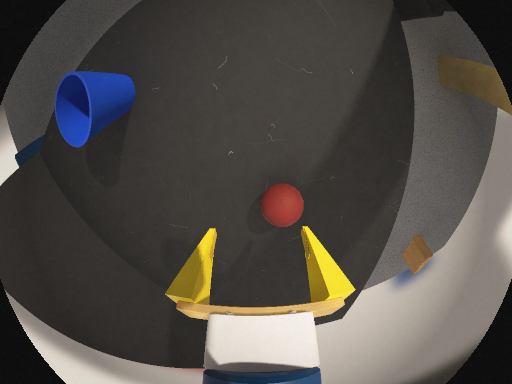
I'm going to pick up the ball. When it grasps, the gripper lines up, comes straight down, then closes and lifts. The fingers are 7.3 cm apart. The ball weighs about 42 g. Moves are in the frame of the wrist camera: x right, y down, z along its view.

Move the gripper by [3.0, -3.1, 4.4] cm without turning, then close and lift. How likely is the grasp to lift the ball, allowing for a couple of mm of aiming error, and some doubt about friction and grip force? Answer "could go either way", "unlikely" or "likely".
could go either way
